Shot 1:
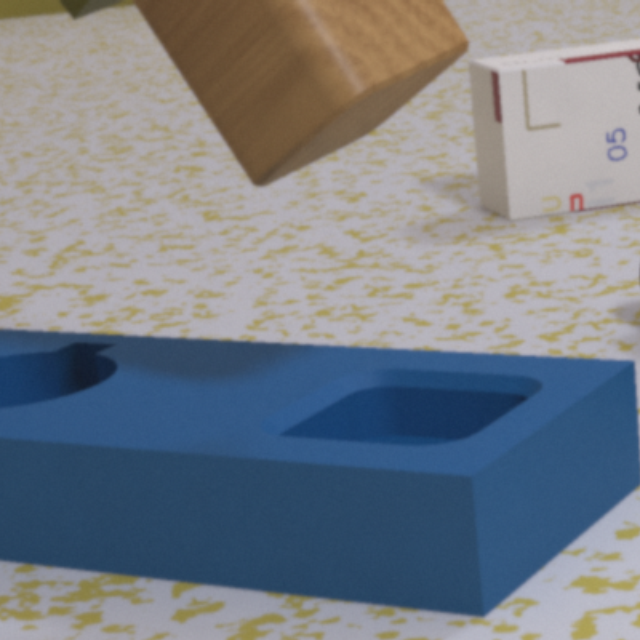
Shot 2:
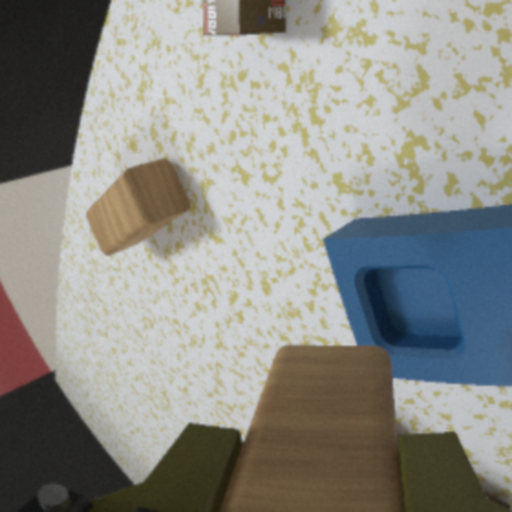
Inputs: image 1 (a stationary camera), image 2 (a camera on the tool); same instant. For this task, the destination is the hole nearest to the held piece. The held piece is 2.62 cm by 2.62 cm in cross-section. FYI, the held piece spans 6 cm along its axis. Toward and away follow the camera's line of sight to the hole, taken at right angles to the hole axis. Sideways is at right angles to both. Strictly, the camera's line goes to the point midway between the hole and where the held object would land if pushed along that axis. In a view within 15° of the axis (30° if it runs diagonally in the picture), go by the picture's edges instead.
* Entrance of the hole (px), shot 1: (403, 404)
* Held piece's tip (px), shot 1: (364, 118)
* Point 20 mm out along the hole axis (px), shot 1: (389, 260)
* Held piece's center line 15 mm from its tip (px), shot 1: (300, 20)
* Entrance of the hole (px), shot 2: (408, 313)
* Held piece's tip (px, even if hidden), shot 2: (335, 390)
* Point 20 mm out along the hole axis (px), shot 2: (373, 350)
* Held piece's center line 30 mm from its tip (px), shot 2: (325, 476)
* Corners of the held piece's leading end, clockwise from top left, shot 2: (277, 344), (387, 346), (390, 429), (287, 427)
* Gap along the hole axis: 39 mm
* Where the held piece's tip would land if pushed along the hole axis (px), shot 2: (411, 311)
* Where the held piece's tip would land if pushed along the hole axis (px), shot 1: (393, 406)
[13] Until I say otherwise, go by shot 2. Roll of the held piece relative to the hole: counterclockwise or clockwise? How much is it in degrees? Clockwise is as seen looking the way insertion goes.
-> Clockwise, 13 deg
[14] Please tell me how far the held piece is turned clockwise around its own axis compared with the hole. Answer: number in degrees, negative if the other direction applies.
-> 13
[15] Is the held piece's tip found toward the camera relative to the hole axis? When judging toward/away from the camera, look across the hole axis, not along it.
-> Yes
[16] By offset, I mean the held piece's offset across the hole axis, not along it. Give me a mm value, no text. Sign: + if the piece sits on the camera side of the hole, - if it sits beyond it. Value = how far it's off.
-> 1
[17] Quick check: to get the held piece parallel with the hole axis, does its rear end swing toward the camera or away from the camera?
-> Away
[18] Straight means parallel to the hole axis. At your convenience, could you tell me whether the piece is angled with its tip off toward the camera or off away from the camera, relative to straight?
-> Away
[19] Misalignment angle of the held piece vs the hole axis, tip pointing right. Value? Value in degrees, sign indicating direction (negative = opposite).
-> -20
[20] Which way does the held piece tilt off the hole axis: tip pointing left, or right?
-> Left
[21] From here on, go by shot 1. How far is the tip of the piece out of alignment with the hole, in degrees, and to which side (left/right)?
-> 28 degrees, right
